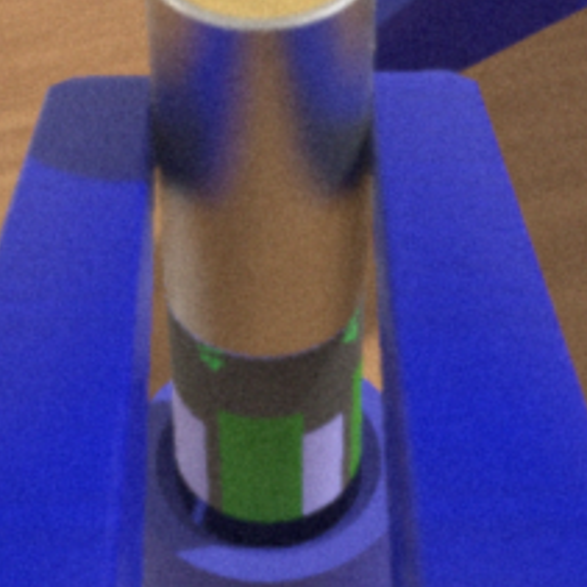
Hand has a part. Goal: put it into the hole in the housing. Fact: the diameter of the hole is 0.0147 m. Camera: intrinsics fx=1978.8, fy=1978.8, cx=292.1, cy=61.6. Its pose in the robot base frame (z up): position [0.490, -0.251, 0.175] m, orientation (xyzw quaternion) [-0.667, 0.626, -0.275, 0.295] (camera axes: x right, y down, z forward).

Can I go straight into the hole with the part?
Yes. It's lined up and straight, so guide it straight in.
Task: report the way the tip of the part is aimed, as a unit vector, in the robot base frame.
[0.00, 0.00, -1.00]
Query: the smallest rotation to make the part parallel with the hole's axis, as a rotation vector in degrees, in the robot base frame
[0, 0, 0]
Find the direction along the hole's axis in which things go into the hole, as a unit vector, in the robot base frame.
[0.00, 0.00, -1.00]
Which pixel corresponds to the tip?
[268, 446]
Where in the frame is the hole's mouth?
[268, 458]
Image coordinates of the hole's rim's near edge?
[270, 538]
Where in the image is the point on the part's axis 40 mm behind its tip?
[261, 67]
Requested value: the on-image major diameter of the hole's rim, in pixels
188 px
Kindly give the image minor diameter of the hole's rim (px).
154 px
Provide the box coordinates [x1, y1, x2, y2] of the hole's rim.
[174, 383, 362, 538]
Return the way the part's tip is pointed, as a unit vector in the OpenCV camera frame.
[0.00, 0.74, 0.67]
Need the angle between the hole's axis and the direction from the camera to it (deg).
36 deg
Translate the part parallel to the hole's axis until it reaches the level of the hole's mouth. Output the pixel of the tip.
[268, 458]
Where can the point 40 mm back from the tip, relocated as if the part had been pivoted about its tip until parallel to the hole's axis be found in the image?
[261, 67]
